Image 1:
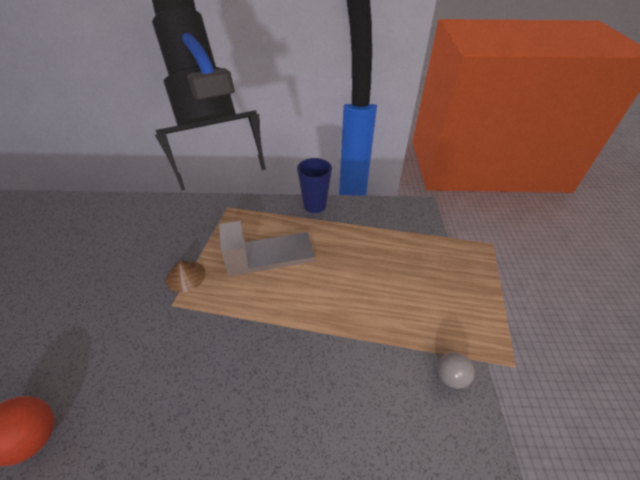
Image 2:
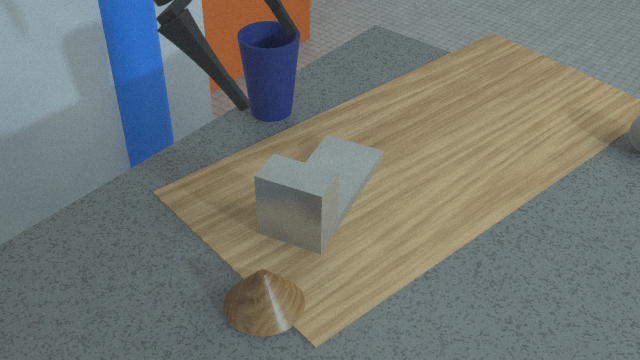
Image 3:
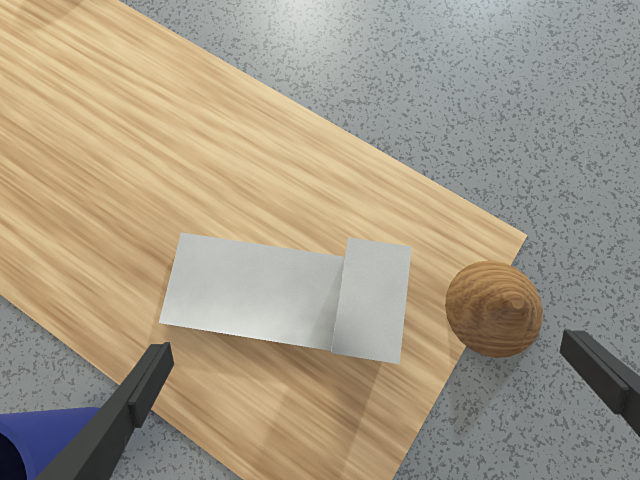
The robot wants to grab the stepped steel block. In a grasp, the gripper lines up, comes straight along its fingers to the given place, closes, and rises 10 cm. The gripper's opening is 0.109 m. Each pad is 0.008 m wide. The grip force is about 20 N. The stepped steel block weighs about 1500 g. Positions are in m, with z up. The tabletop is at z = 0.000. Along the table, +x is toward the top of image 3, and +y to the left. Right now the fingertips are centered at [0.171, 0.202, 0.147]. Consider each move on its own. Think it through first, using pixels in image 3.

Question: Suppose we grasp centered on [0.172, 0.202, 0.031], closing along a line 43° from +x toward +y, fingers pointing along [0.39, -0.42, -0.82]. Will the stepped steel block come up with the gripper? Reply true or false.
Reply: Open fingertips: [283, 272] and [418, 420]
Their height above the table: 0.031 m
Way in: clear.
The fingers overlap it by 0.022 m from their tips.
They meet a corner or a slope.
That's too steep for friction to hold.
Answer: false

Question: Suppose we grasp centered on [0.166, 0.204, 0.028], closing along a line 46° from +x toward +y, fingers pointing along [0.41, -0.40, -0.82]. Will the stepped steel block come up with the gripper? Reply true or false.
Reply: Open fingertips: [276, 285] and [417, 425]
Their height above the table: 0.028 m
Way in: clear.
The fingers overlap it by 0.012 m from their tips.
They meet a corner or a slope.
That's too steep for friction to hold.
Answer: false
